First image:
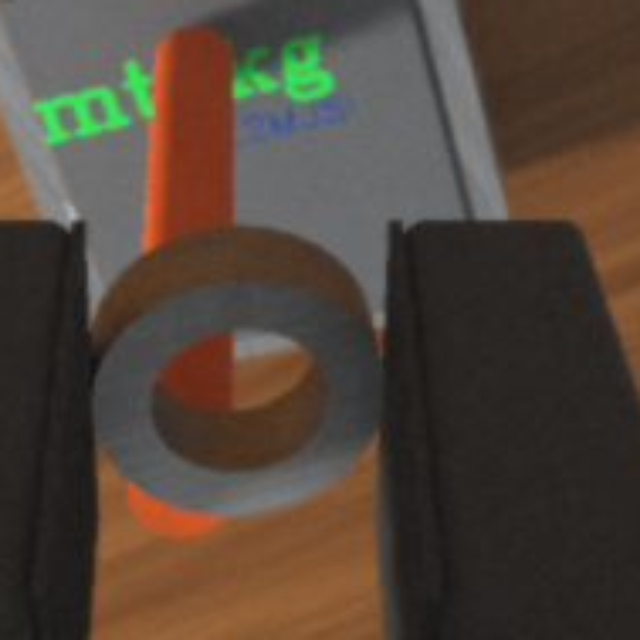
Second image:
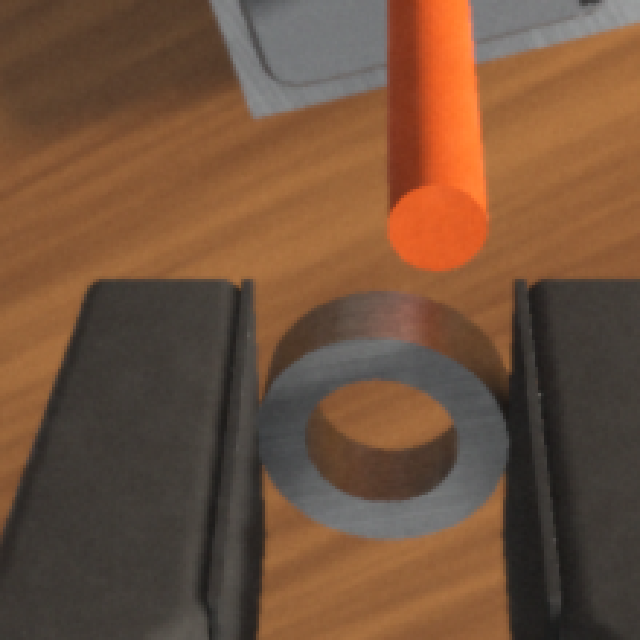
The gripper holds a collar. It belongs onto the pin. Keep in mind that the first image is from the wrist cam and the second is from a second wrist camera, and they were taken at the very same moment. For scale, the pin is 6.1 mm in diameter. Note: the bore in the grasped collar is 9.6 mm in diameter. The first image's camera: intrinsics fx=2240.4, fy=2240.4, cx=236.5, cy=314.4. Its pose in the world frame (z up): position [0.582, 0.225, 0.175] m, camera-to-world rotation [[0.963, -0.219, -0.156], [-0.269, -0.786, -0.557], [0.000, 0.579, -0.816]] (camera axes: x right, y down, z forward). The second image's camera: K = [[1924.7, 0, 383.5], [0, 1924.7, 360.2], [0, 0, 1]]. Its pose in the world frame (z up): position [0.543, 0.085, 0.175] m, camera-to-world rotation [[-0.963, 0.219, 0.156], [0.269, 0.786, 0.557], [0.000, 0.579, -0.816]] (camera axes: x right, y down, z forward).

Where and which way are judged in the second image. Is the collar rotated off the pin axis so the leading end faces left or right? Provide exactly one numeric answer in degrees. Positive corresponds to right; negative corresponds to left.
5
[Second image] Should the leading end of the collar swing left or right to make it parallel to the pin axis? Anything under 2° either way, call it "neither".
Left
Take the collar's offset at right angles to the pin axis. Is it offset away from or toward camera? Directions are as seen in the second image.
Away
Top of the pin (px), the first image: x=181, y=496
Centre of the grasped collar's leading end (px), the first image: x=231, y=342
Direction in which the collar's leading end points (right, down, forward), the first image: [-0.08, -0.58, 0.81]
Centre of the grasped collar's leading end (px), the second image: x=388, y=390
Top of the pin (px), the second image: x=437, y=228
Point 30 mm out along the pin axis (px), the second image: x=451, y=550
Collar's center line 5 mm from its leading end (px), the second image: x=382, y=437
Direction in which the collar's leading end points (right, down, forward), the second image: [0.08, -0.58, 0.81]
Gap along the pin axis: 1 mm
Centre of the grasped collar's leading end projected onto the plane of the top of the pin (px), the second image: x=388, y=383
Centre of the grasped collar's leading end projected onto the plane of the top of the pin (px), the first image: x=231, y=333
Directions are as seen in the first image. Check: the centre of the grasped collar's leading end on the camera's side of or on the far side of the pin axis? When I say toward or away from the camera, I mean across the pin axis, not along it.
Camera's side
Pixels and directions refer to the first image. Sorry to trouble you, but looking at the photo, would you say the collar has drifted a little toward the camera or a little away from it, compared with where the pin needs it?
toward
